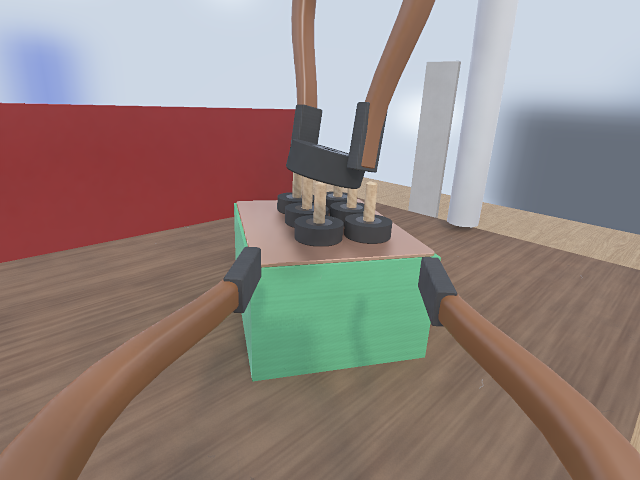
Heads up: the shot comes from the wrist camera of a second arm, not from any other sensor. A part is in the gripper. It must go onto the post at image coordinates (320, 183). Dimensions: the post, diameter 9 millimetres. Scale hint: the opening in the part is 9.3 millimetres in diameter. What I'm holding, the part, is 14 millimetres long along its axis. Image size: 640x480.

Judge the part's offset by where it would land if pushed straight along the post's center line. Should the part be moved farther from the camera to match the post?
Yes
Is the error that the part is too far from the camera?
No
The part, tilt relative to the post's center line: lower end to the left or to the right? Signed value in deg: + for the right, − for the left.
-13
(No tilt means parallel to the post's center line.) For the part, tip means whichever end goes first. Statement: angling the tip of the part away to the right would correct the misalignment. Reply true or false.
true
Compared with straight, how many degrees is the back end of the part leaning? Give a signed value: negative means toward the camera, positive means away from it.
+3°
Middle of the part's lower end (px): (322, 177)
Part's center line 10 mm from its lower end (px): (328, 157)
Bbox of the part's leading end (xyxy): [285, 166, 359, 189]
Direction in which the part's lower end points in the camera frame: [-0.27, 0.92, 0.27]
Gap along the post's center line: 23.1 mm
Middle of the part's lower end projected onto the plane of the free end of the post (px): (320, 222)
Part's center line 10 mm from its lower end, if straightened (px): (323, 157)
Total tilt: 13°
